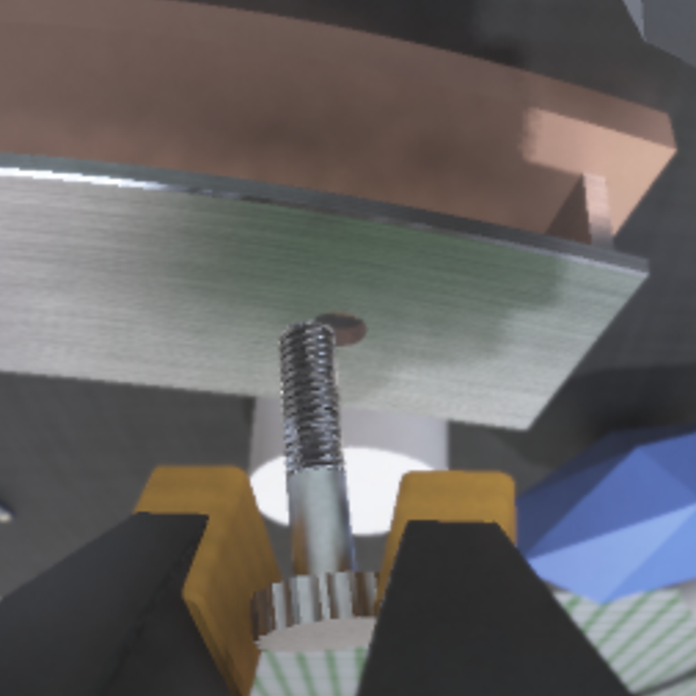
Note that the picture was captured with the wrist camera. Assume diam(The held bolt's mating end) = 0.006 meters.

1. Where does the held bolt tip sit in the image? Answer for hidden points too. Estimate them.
[306, 334]

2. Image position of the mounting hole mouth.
[338, 329]

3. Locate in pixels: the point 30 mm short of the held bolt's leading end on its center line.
[331, 626]

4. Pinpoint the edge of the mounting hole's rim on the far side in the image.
[336, 346]

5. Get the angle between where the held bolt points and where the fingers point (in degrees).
29°

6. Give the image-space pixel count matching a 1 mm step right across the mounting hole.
8.3

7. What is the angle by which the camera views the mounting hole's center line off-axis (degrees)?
54°

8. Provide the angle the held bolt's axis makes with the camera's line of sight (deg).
59°

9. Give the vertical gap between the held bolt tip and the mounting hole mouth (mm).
9.4 mm

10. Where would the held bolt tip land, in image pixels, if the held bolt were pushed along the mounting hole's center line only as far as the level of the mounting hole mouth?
[314, 264]

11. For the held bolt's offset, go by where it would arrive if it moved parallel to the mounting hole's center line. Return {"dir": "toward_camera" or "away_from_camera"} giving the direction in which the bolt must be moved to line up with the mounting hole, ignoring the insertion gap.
{"dir": "away_from_camera"}

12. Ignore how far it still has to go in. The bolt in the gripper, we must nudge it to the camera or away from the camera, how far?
Away from the camera, 11.7 mm.

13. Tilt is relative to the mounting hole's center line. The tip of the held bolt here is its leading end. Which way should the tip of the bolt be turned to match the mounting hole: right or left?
Right

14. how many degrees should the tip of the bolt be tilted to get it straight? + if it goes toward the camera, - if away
-4°
